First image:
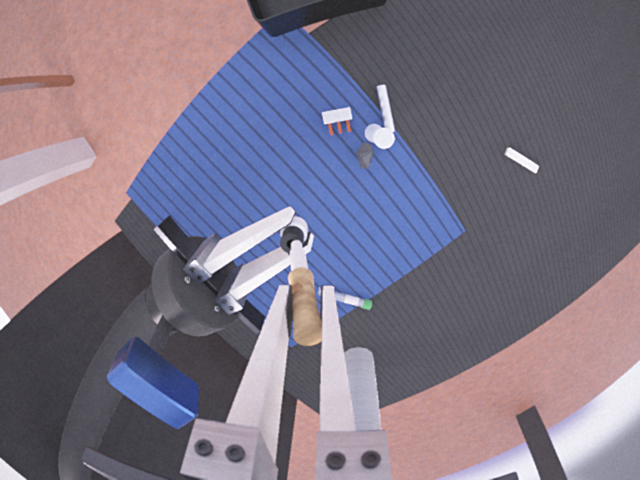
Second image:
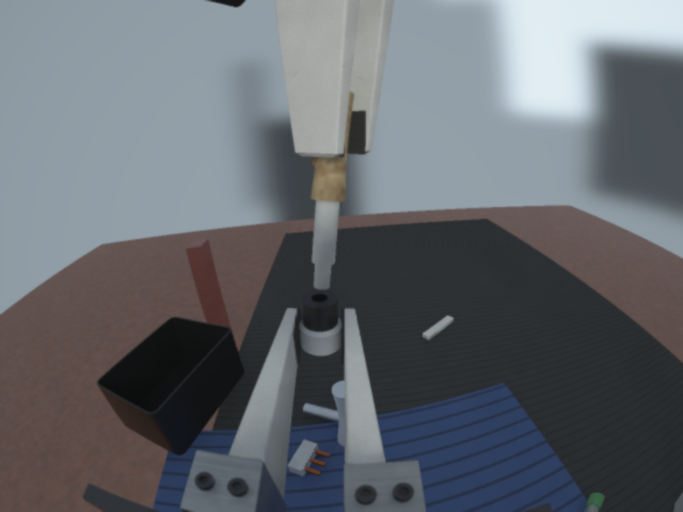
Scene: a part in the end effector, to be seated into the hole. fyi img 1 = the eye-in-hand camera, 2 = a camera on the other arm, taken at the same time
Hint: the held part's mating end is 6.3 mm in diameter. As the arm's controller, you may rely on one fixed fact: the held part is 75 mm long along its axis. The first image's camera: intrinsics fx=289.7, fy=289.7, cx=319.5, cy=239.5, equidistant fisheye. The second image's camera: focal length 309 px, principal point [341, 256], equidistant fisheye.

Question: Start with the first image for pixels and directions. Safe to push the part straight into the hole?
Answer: Not yet. Swing the part's tail end 9° to the left and 2° away from the viewer, pivoting on its tip. Move the part 3.1 mm to the left and 2.1 mm away from the viewer. Then guide it straight in.
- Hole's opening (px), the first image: [291, 244]
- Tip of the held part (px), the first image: [296, 244]
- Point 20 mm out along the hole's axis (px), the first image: [287, 261]
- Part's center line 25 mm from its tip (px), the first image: [299, 267]
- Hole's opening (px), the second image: [319, 297]
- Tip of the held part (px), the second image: [321, 286]
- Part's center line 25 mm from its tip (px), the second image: [326, 225]
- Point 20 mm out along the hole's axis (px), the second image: [317, 250]
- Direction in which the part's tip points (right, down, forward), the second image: [-0.08, 0.96, 0.26]
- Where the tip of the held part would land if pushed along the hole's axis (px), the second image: [321, 293]
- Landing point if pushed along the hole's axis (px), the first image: [296, 242]

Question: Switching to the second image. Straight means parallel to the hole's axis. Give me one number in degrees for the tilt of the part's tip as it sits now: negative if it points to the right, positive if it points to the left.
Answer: +5°

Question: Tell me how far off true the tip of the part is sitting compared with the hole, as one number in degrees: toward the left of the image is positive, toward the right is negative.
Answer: 5°
